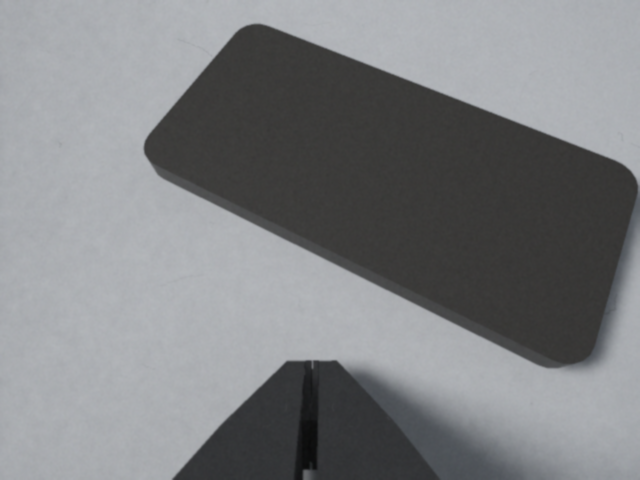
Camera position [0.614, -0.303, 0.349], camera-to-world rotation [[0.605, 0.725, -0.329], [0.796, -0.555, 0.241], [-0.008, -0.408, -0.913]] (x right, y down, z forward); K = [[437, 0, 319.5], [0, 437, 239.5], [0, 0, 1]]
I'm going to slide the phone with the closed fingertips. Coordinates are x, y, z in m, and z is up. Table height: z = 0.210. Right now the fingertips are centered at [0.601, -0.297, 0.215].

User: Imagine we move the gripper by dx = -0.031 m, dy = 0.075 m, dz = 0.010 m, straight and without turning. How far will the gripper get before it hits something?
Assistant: About 0.036 m

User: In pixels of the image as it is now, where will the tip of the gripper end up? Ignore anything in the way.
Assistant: [434, 159]

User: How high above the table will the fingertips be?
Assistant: 0.015 m
